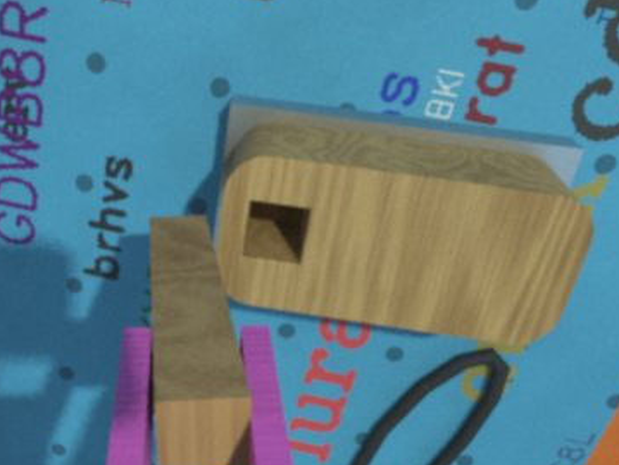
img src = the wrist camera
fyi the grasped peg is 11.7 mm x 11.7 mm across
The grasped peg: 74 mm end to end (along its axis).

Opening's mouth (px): (275, 233)
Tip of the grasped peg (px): (178, 243)
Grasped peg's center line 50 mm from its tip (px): (192, 351)
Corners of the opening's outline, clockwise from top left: (249, 200), (311, 209), (300, 265), (241, 256)
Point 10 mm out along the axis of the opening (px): (273, 252)
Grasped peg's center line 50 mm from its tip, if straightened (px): (129, 368)
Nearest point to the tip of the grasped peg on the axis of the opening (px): (274, 237)
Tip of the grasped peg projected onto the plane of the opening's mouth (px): (179, 239)

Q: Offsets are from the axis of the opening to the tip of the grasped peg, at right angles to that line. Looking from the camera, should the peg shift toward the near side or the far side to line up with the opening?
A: Near side

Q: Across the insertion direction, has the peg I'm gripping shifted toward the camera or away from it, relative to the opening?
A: It has shifted away from the camera.

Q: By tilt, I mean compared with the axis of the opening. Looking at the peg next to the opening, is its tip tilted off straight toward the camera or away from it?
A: Its tip is tilted off away from the camera.

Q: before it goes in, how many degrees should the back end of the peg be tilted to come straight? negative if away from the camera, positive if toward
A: -6°

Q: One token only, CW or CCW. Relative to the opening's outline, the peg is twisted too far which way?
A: CCW

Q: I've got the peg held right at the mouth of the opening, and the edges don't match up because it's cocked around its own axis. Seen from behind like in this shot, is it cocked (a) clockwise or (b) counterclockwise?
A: b

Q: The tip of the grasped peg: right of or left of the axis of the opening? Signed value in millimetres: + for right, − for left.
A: -19.2

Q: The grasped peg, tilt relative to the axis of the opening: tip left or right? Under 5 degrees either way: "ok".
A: Left

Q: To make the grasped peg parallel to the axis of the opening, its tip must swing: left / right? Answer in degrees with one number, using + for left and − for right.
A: -10
